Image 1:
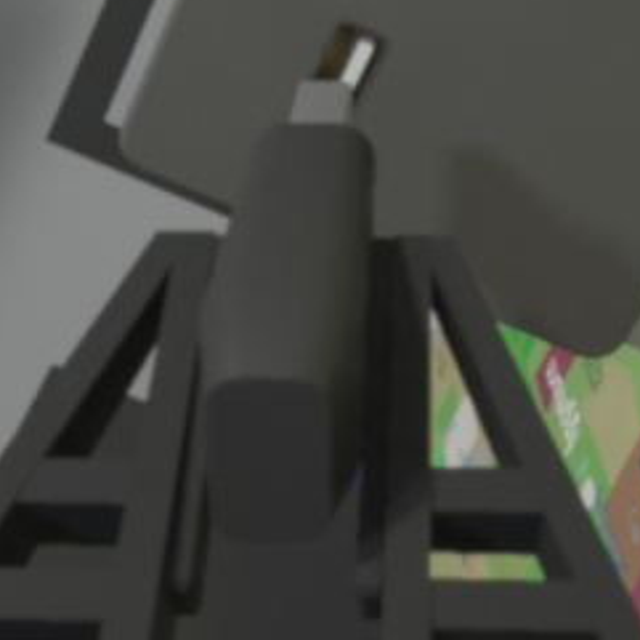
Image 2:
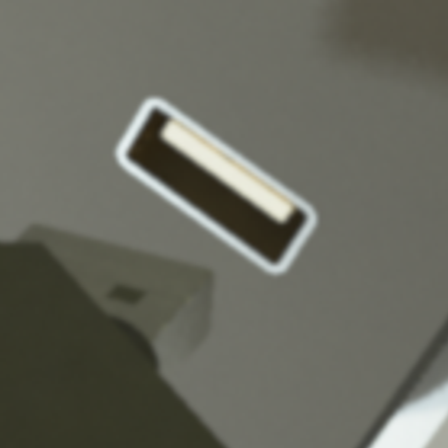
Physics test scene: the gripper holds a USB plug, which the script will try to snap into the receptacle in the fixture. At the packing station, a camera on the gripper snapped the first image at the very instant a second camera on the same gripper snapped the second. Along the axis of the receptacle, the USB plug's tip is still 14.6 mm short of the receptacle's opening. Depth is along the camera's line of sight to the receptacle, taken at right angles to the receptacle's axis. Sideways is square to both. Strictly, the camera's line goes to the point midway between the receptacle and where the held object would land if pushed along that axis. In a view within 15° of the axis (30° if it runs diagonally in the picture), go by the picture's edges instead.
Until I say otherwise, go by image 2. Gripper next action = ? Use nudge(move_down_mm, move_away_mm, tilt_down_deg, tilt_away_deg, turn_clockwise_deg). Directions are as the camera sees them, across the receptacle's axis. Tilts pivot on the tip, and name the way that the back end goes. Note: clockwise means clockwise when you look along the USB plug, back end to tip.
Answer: nudge(0.0, 0.0, -1, 1, 24)
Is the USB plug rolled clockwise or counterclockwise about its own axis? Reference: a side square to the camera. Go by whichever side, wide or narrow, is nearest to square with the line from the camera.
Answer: Counterclockwise
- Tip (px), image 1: [326, 144]
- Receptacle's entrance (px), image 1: [338, 84]
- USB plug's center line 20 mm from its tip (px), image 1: [304, 263]
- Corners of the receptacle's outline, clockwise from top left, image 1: [341, 20], [387, 40], [335, 146], [290, 127]
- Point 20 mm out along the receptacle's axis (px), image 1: [321, 171]
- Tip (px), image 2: [121, 277]
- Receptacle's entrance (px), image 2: [215, 185]
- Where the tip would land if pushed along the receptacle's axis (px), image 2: [215, 185]
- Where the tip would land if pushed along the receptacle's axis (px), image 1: [338, 84]
